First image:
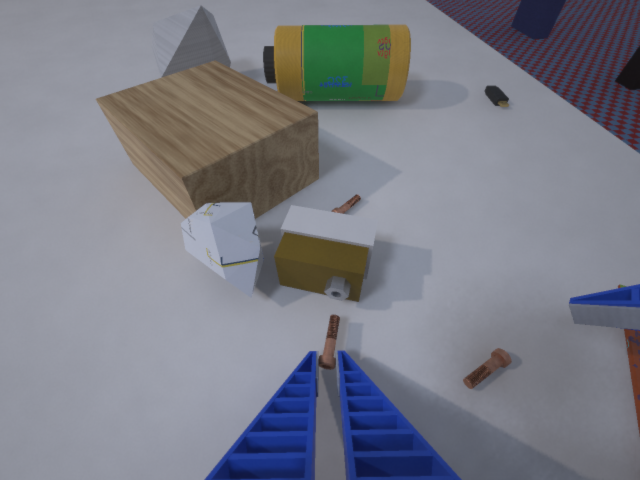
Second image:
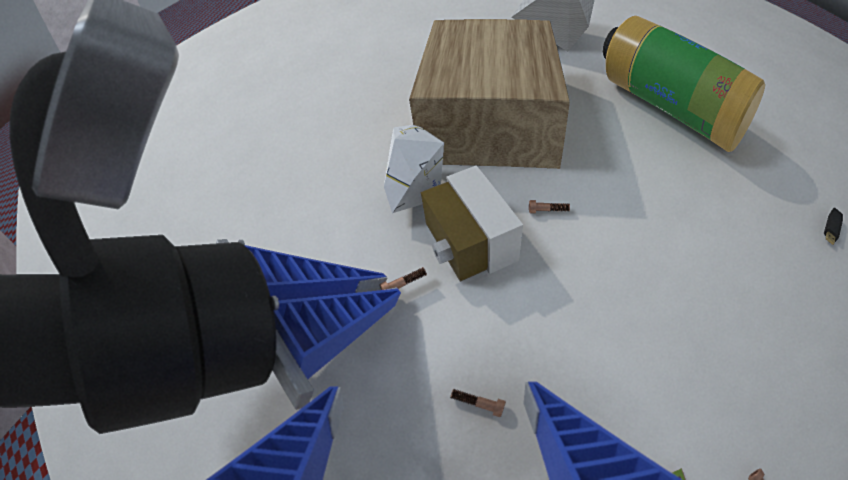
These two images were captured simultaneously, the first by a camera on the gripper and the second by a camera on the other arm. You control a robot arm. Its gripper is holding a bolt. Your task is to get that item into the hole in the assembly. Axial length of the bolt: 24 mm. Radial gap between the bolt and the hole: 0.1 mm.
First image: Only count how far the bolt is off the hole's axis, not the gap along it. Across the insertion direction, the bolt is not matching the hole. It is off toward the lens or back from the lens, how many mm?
Back from the lens, 7.4 mm.

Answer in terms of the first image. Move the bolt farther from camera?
No

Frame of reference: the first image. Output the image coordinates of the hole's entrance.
(336, 294)

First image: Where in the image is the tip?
(335, 316)

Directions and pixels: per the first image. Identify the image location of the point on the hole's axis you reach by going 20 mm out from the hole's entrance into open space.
(326, 333)

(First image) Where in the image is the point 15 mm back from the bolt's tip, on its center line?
(329, 347)

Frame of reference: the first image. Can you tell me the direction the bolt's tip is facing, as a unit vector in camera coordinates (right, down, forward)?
[0.19, -0.75, 0.63]

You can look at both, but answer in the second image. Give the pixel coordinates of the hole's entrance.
(436, 254)

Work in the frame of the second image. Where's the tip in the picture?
(425, 271)

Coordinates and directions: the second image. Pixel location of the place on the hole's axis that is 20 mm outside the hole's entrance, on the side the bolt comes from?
(399, 270)

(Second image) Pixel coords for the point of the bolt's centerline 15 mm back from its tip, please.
(398, 283)

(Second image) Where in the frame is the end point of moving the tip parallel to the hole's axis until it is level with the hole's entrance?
(439, 265)

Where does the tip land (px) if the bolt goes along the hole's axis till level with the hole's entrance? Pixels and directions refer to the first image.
(338, 302)
